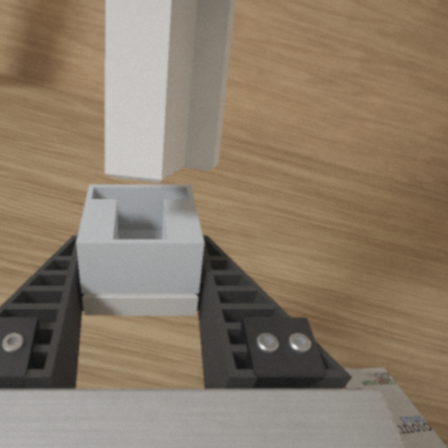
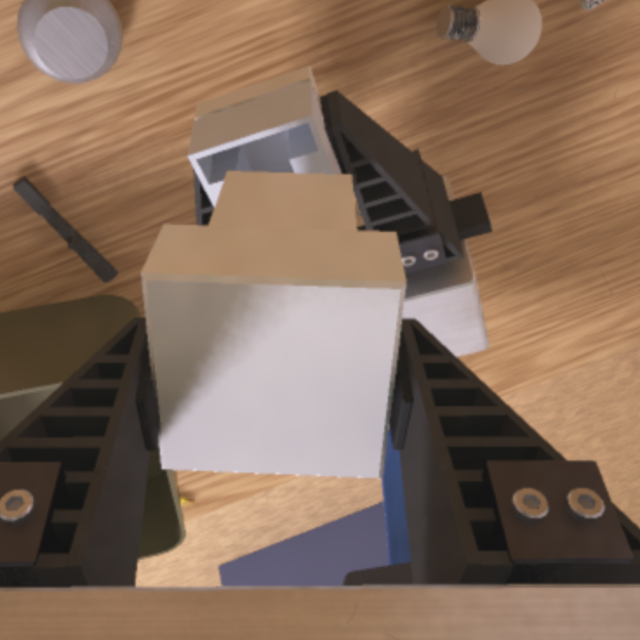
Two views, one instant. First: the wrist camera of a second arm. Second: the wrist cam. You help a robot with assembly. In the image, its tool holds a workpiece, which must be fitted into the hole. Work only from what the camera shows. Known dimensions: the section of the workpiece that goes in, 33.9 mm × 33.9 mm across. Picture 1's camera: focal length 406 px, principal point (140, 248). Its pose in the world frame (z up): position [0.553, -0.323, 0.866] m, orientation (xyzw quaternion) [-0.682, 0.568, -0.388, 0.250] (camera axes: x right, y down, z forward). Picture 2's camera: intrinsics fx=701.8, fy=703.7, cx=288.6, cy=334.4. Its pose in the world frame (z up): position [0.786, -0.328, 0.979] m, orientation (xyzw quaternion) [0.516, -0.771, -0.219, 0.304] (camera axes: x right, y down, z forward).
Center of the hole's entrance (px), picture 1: (140, 210)
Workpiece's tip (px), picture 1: (152, 170)
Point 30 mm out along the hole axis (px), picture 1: (140, 121)
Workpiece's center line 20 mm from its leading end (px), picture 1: (155, 100)
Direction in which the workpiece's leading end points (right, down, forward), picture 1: [-0.04, 0.93, 0.37]
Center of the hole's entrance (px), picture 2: (272, 189)
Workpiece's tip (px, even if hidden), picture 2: (288, 228)
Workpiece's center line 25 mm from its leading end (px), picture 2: (284, 268)
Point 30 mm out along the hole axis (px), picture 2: (270, 254)
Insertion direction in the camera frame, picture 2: [-0.01, -0.72, 0.69]
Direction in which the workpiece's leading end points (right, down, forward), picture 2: [0.04, -0.54, 0.84]
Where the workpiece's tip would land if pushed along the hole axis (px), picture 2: (288, 195)
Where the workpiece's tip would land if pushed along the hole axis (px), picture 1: (151, 216)
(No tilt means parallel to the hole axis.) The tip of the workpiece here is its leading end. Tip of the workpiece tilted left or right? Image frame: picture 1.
Left
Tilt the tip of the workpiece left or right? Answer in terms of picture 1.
Right
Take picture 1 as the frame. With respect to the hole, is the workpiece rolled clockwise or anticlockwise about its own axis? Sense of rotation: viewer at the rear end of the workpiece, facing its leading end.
Clockwise
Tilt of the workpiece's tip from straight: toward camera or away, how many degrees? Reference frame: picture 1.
Toward, 14°
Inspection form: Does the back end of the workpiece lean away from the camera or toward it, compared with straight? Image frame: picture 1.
The back end leans 14° away from the camera.
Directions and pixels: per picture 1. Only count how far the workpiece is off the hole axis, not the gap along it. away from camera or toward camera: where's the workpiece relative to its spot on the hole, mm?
toward camera, 3.6 mm
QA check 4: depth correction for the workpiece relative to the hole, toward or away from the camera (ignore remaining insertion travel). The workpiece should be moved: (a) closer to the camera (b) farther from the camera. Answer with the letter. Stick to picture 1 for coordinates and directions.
b
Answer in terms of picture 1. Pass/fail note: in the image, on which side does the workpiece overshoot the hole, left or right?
Right
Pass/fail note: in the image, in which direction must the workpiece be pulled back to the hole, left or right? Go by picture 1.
Left
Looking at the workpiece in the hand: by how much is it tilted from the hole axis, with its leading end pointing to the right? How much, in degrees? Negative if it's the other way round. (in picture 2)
3
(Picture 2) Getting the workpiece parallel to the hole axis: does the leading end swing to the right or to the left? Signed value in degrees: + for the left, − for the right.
3
